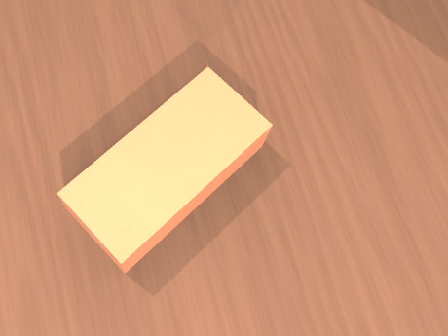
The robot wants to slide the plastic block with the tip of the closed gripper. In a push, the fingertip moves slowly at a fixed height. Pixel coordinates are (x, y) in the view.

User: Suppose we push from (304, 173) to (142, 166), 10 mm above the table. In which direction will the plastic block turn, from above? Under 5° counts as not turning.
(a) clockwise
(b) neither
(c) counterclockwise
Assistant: c
